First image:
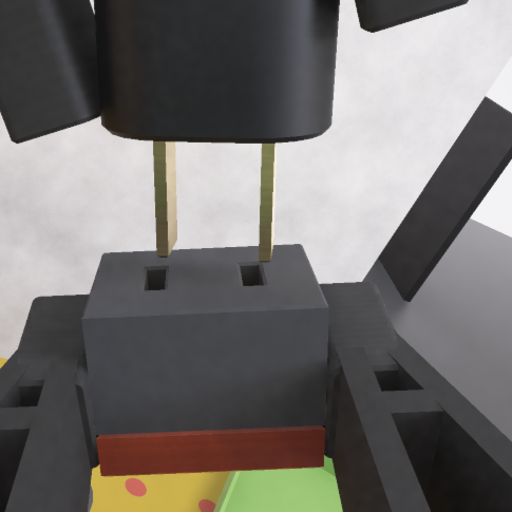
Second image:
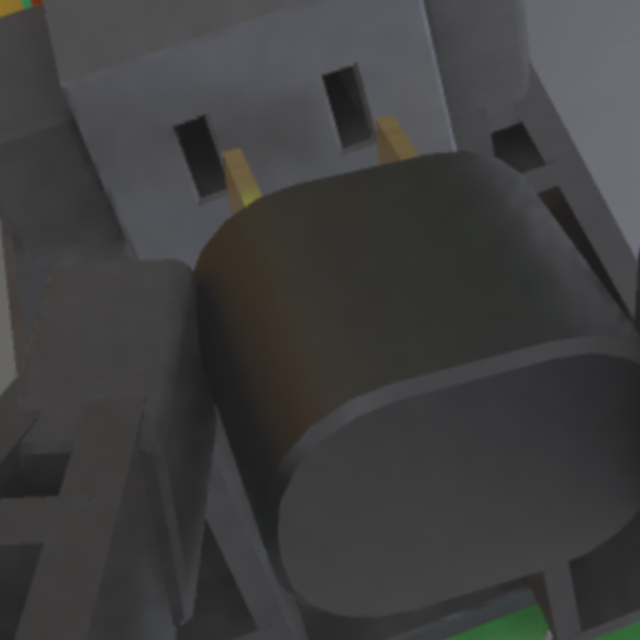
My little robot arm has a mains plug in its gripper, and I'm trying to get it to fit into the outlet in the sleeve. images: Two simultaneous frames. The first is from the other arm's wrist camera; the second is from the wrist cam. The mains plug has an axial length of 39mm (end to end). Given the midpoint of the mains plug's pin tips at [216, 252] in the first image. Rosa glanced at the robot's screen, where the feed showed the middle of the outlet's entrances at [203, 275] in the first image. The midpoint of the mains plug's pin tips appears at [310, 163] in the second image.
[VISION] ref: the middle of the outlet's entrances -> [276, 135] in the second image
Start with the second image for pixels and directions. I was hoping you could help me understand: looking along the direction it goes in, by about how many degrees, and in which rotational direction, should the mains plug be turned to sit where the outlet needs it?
9° counterclockwise
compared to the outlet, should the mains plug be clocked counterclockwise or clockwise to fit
counterclockwise
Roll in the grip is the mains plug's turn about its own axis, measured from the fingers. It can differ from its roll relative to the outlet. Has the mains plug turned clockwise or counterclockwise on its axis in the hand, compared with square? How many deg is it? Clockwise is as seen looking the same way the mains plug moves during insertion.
0 degrees
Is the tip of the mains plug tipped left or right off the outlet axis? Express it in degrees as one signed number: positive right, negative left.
-2
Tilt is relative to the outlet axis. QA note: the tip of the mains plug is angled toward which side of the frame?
Left
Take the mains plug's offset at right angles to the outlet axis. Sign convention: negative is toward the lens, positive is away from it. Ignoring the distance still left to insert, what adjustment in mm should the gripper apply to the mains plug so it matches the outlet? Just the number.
-1
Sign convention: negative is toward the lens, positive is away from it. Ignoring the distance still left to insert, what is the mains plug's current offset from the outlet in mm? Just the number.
1
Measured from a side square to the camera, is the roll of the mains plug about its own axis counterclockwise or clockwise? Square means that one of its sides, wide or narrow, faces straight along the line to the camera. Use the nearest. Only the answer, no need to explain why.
Clockwise
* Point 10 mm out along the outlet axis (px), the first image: [200, 202]
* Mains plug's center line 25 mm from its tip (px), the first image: [216, 46]
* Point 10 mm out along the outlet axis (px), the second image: [304, 201]
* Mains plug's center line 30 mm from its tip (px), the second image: [433, 398]
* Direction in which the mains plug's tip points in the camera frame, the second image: [-0.33, -0.55, 0.77]
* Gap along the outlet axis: 0.004 m
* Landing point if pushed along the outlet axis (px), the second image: [300, 140]
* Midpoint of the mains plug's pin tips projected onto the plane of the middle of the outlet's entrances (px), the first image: [217, 278]
